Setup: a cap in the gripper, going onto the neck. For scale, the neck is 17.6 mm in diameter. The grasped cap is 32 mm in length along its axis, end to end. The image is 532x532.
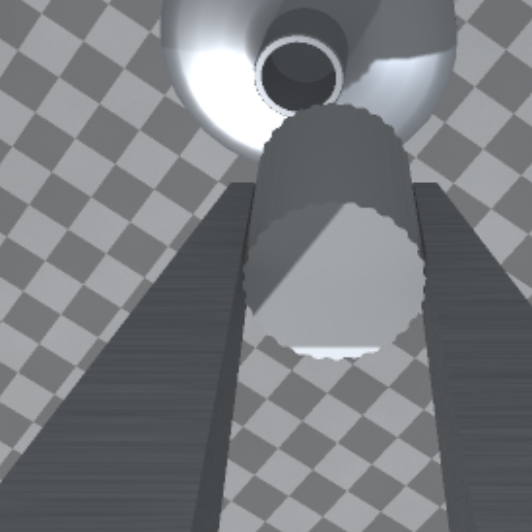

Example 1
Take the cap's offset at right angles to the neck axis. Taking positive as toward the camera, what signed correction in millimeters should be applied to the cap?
+4.1 mm
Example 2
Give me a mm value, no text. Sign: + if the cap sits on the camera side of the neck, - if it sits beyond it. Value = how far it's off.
-4.1
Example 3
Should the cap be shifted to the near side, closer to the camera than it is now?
Yes
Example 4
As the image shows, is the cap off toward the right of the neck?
Yes
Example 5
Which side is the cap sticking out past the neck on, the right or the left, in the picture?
right
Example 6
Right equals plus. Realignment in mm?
-9.1 mm
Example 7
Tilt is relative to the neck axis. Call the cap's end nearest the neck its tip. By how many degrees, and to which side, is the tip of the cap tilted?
3° to the left
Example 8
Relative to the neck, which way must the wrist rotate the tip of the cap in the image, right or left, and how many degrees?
Right, 3 degrees
